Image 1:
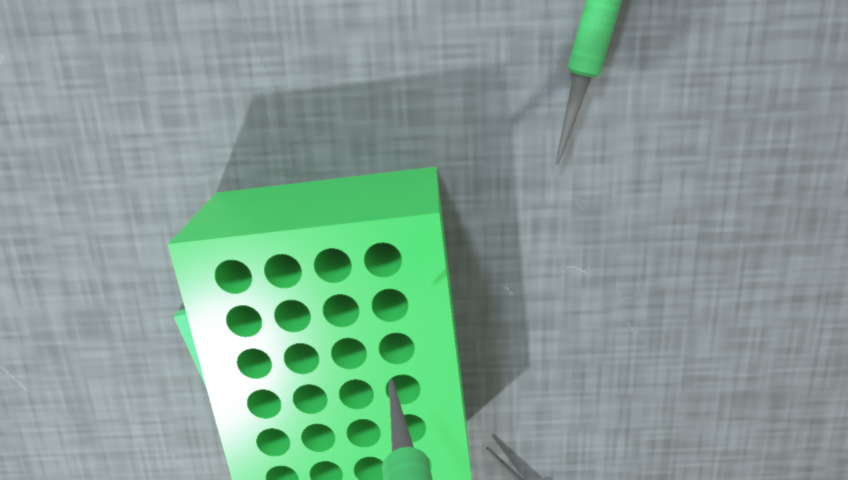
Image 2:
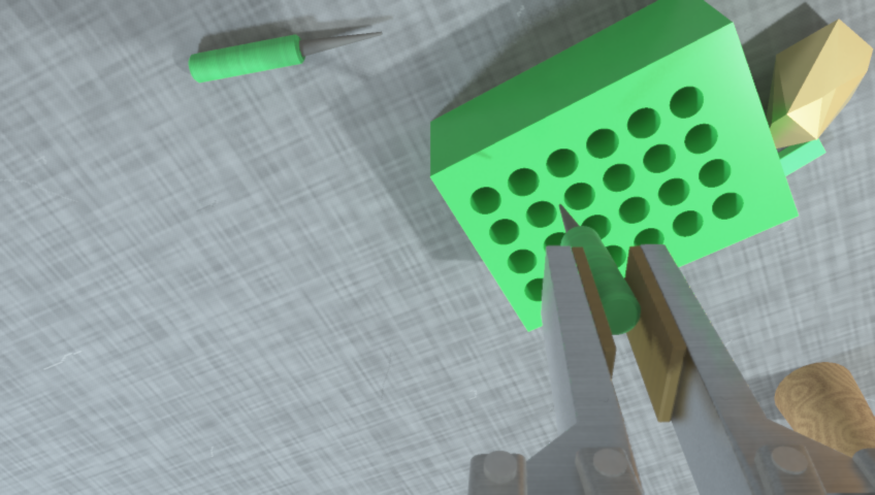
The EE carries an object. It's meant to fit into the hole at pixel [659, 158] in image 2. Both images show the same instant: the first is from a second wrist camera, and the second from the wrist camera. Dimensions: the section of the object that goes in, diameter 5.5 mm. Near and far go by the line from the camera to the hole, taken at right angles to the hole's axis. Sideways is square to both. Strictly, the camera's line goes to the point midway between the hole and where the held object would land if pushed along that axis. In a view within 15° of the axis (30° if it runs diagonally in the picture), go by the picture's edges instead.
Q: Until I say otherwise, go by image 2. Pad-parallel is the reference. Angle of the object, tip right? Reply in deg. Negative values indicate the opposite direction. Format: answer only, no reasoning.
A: -1
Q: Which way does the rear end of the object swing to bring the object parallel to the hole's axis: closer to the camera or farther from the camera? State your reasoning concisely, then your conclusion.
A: If it were straight, the object would be seen about 30° from end-on
It's seen about 22° from end-on
Its rear end leans 30 - 22 = 8° closer to the camera, so its tip points farther from the camera
So: Farther
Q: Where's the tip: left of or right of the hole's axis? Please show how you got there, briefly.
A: Tip at [560, 205], hole at [659, 158]
Gap along the axis ≈ 23.4 mm
Pushed straight in, it lands at [549, 169]
Its miss has a component of 104.4 px left
Scale that way ≈ 3.33 px/mm
Offset = 104.4 / 3.33 = 31.4 mm
So: Left
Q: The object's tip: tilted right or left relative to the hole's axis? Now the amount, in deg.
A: Left, 5°
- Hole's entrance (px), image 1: [363, 433]
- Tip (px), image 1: [391, 381]
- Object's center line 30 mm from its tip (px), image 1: [406, 469]
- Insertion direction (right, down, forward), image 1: [0.00, -0.36, 0.93]
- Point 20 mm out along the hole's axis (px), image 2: [677, 188]
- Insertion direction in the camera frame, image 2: [-0.01, -0.53, 0.85]
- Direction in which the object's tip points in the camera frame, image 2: [-0.02, -0.39, 0.92]
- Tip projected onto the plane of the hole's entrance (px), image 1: [394, 334]
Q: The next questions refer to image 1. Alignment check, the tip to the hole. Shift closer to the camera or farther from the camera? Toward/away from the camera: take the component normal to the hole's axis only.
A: Farther
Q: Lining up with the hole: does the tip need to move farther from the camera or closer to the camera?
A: Farther
